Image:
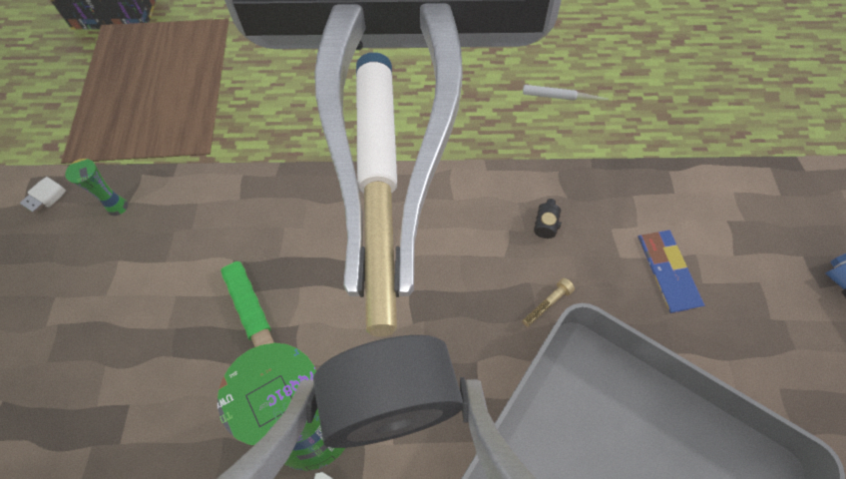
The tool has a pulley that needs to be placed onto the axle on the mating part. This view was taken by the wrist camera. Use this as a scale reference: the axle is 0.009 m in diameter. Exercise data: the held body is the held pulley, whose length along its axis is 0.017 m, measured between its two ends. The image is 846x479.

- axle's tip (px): [381, 332]
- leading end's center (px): [380, 361]
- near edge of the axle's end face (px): [381, 328]
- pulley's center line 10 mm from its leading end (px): [389, 398]
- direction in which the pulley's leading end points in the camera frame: [-0.26, -0.84, 0.47]
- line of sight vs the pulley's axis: 72.9°
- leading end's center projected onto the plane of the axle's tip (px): [379, 324]
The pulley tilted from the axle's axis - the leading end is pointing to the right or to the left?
left
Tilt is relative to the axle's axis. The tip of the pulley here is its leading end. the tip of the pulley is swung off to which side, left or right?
left
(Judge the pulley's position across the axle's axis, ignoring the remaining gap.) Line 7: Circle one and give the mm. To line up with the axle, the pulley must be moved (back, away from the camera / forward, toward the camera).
Back, away from the camera, 6.9 mm
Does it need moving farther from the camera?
Yes.
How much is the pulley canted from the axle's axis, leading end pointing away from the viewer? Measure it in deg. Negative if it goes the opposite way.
1.7
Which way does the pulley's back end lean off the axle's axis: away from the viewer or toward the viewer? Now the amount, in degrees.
1.7° toward
